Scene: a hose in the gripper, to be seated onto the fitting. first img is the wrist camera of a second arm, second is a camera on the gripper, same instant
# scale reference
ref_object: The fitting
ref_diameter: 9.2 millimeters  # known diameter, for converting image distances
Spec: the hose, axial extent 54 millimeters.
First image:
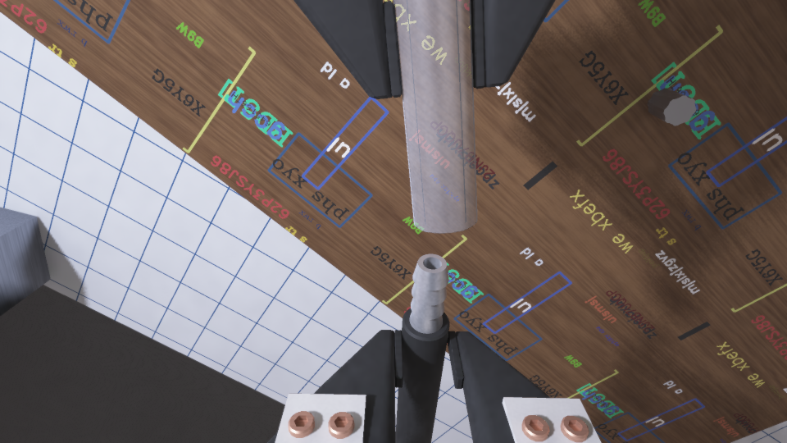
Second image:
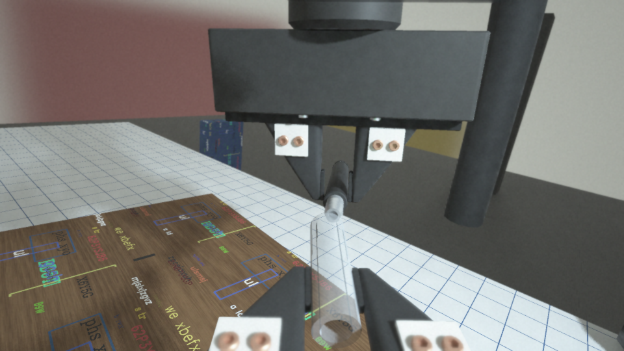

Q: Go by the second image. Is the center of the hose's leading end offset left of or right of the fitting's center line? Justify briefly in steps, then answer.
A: Leading end at (326, 226), fitting at (333, 215)
Gap along the axis ≈ 11.9 mm
Pushed straight on, it lands at (328, 217)
Its miss has a component of 4.3 px left
Scale that way ≈ 2.1 px/mm
Offset = 4.3 / 2.1 = 2.0 mm
So: Left
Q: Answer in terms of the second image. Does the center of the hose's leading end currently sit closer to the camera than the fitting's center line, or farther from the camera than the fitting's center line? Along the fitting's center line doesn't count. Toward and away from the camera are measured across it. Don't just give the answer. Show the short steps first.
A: The second image: leading end at (326, 226), fitting at (333, 215)
The first image: leading end at (445, 221), fitting at (432, 263)
Let g be the gap along the axis, d the offset away from the second image's camera, and s the offset to the right in the second image
s ≈ -2.0 mm
In the second image it looks 5.2 mm out along the axis: 0.33 g + 0.95 d + 0.02 s = 5.2
In the first image it looks 10.1 mm out along the axis: 0.76 g + 0.65 d - 0.02 s = 10.1
Solving: g = 12.1 mm, d = 1.3 mm
So: Farther
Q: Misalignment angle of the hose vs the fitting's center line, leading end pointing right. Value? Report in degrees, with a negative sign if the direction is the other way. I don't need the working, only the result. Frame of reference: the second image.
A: -9
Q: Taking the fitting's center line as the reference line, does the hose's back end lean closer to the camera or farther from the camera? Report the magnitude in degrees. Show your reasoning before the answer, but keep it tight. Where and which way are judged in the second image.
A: Leading end at (326, 226)
50 mm back along its center line: (335, 320)
If it were straight, that would be at (314, 287)
The difference has a component of 31.8 px farther from the camera
At about 2.99 px/mm, that's 31.8 / 2.99 = 10.6 mm
Its back end leans asin(10.6 / 50) = 12° that way, so its leading end points closer to the camera
So: 12° farther
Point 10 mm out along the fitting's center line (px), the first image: (435, 230)
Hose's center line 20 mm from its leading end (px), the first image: (440, 135)
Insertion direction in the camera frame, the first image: [-0.03, 0.82, 0.57]
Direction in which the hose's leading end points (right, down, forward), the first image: [0.10, 0.92, 0.37]
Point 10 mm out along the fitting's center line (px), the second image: (331, 222)
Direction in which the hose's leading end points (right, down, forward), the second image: [-0.01, -0.43, 0.90]
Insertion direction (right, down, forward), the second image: [0.12, -0.20, 0.97]
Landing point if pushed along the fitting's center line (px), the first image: (440, 260)
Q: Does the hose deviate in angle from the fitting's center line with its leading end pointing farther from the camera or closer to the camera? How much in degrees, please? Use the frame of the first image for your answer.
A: 12° closer
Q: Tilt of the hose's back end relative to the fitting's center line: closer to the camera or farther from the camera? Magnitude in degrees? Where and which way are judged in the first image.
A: 12° farther
